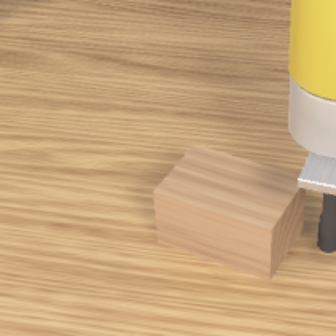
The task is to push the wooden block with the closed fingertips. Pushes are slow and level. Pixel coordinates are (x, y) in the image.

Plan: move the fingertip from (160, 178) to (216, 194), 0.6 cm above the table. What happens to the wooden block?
It slides, and turns clockwise by about 15° (seen from above).

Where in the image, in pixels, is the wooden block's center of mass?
(231, 210)

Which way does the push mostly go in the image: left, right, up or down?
right
